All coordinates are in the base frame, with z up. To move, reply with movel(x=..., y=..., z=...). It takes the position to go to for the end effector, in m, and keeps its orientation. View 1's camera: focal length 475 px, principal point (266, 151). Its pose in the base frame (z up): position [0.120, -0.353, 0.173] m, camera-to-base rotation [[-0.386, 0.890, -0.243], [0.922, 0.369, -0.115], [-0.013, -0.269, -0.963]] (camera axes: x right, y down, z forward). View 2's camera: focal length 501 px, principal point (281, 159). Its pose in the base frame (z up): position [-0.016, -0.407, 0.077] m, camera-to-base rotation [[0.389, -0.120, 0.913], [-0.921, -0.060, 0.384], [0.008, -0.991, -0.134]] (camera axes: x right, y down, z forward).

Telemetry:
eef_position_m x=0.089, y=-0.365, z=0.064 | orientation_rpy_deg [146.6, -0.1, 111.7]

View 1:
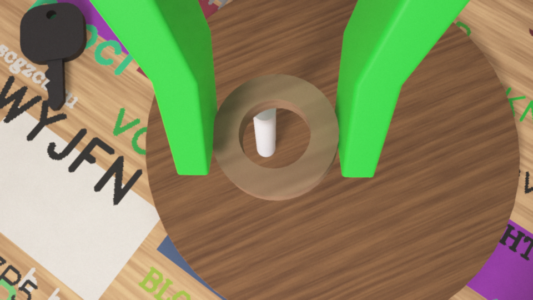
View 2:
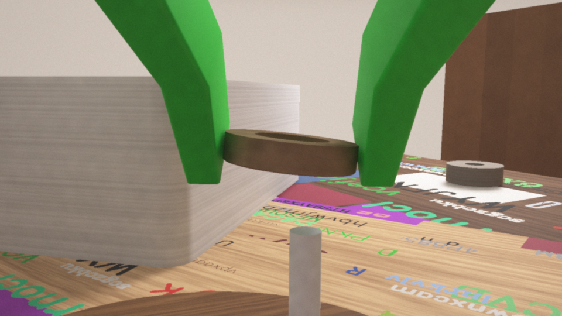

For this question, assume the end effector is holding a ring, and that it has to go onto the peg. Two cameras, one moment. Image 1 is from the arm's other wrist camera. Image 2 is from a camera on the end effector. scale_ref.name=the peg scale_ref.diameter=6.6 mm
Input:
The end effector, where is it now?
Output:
x=0.089, y=-0.365, z=0.064

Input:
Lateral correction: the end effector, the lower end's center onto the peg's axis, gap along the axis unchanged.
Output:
movel(x=0.079, y=-0.373, z=0.064)
